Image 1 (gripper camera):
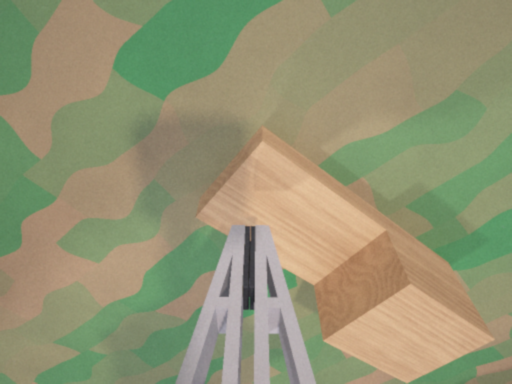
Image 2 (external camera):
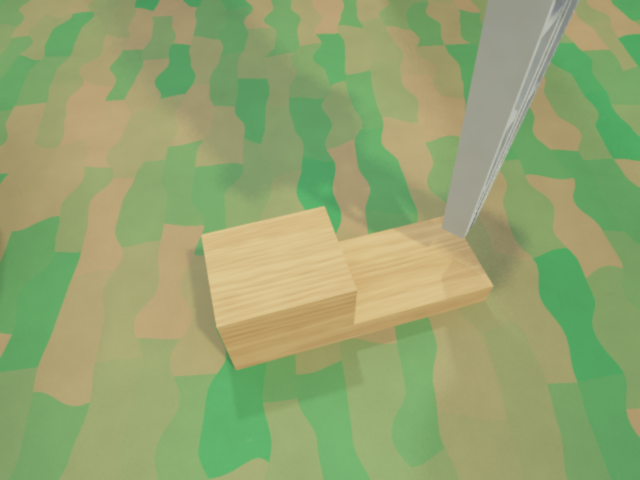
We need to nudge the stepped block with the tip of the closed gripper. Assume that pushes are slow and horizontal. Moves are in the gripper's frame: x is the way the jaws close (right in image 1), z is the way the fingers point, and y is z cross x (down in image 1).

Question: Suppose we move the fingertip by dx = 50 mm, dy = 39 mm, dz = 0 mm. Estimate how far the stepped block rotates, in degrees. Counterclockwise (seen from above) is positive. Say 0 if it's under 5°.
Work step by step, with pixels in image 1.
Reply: The push goes from (250, 236) to (383, 314).
In image 1, it goes mostly right.
The center of mass is at (364, 274). Projected to the push's height, it's at (376, 310).
The push's line passes through the center of mass.
Pushing right, through the center of mass, slides it with almost no turn.
Answer: 0
